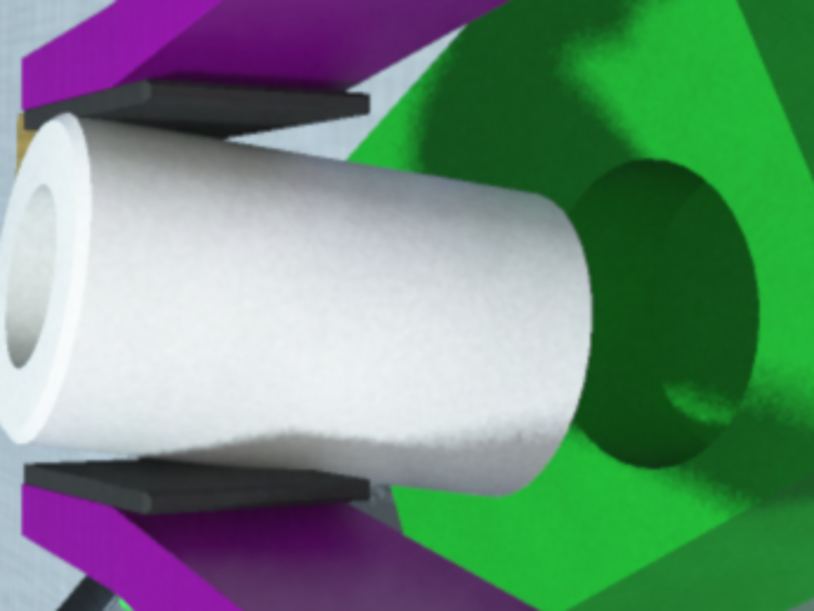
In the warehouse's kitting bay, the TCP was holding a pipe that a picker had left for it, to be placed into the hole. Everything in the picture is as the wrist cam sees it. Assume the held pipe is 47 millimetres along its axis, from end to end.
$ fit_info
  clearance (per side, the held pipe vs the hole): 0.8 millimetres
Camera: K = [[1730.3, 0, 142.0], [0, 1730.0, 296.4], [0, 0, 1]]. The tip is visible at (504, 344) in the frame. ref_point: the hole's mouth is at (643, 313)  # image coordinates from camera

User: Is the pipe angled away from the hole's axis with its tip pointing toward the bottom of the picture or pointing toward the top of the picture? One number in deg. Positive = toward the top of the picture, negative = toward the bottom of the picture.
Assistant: -8

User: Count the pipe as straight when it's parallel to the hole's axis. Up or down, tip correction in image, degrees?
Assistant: Up 8°

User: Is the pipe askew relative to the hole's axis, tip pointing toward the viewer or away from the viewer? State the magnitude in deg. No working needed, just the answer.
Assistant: Toward, 7°

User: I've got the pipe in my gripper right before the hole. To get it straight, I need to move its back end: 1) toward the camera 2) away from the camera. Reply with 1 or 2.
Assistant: 1

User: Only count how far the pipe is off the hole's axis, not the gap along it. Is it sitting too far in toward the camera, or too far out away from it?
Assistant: Too far out away from it

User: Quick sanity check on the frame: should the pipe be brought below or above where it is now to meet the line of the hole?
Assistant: Above

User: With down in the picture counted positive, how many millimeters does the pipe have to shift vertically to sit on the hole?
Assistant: -2.8 mm
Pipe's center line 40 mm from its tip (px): (102, 286)
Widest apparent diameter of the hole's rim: 310 px
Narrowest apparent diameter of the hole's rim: 214 px
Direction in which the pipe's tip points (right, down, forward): [0.94, 0.13, 0.30]
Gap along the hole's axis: 15.9 mm
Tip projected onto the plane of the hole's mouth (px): (636, 342)
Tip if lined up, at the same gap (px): (511, 314)
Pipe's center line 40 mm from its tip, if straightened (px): (120, 349)
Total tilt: 11°
